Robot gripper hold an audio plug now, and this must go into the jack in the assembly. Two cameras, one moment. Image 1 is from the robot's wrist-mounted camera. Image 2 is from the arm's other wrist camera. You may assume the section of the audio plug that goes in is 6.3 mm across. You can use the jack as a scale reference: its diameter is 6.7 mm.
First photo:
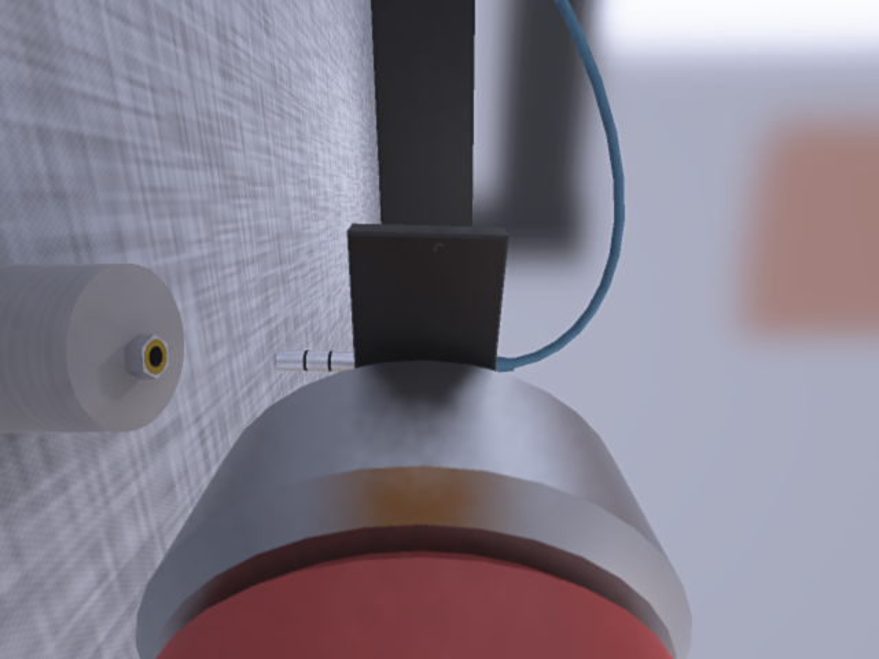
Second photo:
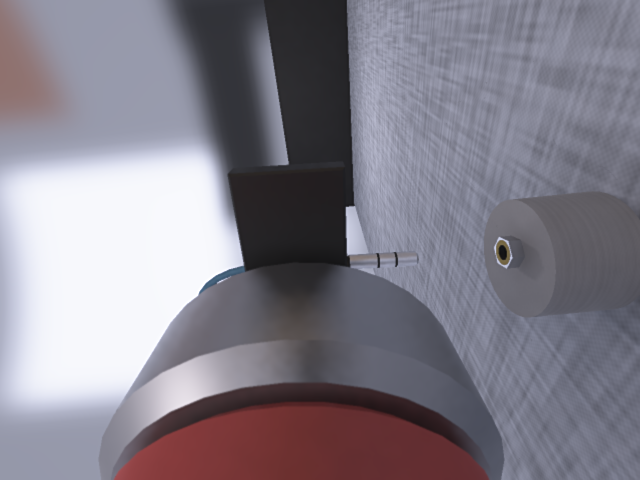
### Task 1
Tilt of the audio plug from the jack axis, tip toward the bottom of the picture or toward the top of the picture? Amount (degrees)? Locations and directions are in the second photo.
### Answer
down, 2 deg
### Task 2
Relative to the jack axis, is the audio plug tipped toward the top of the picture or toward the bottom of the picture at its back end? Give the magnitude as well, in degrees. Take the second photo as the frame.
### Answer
up, 2 deg
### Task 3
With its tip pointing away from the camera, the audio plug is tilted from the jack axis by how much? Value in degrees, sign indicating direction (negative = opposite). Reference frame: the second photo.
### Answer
1
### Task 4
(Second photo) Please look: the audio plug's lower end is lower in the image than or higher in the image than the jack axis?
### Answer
higher
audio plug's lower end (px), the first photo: (276, 360)
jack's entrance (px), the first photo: (155, 356)
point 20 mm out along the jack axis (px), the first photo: (220, 356)
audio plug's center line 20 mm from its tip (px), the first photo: (341, 361)
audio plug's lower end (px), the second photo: (417, 258)
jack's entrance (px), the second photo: (502, 252)
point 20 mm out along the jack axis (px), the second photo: (456, 257)
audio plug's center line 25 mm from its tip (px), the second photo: (358, 261)
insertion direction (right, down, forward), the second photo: [0.99, -0.10, -0.01]
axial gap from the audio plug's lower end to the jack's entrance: 36.9 mm
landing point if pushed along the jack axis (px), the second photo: (503, 249)
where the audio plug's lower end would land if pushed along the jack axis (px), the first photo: (157, 361)
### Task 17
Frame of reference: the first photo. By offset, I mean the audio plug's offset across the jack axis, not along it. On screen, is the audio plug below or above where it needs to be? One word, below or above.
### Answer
below
